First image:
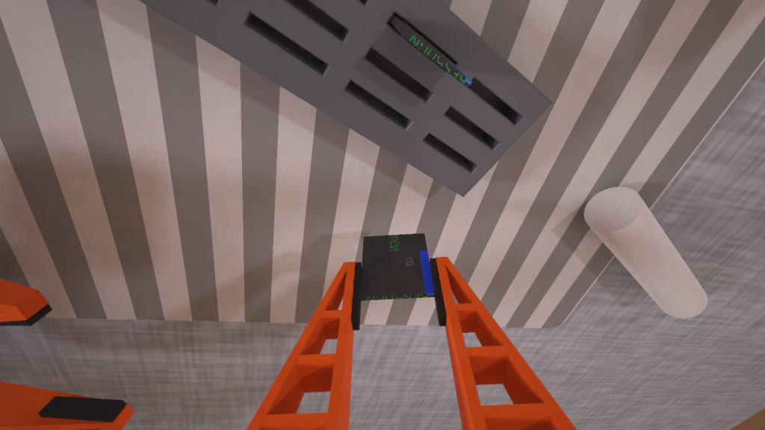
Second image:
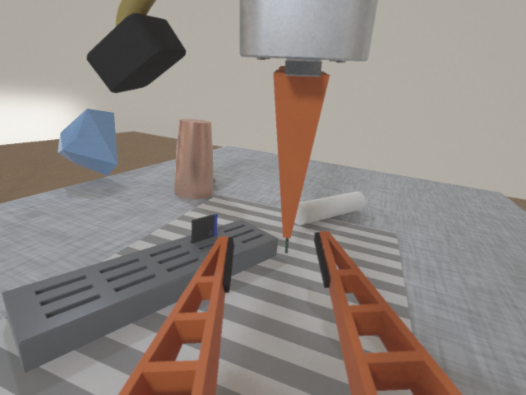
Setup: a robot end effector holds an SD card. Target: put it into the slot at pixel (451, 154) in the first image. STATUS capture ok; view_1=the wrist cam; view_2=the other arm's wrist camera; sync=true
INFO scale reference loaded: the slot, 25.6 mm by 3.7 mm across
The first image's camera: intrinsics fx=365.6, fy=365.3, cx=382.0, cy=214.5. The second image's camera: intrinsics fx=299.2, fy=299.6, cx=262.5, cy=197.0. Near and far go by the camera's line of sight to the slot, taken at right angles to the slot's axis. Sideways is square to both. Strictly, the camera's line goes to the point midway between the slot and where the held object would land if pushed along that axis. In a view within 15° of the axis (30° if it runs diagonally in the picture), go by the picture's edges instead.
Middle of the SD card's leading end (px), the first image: (394, 236)
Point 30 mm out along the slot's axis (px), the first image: (477, 198)
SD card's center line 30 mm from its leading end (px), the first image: (397, 292)
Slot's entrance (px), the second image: (253, 238)
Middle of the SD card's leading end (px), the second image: (286, 244)
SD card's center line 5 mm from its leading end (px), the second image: (287, 238)
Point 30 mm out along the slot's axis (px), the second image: (256, 205)
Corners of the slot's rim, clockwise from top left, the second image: (240, 241), (262, 233), (265, 235), (243, 243)
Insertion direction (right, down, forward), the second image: [-0.10, 0.94, 0.33]
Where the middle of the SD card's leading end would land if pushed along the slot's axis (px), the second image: (284, 257)
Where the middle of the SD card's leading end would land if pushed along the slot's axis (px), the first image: (389, 219)
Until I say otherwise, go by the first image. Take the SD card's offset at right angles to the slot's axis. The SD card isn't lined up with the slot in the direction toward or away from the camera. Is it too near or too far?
Too far
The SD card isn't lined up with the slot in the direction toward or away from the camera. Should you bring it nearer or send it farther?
Nearer
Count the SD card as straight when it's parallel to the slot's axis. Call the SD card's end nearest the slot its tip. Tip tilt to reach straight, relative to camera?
5° toward the camera.
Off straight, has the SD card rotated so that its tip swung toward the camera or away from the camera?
Away from the camera
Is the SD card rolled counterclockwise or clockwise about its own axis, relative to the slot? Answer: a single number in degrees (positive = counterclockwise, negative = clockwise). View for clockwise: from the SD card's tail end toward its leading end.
39
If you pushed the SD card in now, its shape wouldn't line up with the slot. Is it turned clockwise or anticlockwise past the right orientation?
It's turned anticlockwise past it.
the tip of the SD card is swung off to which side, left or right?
right
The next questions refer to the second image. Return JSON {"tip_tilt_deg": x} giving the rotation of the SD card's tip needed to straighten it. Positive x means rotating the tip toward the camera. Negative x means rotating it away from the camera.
{"tip_tilt_deg": 7}
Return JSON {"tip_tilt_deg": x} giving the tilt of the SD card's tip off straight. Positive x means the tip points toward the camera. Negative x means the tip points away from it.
{"tip_tilt_deg": -7}
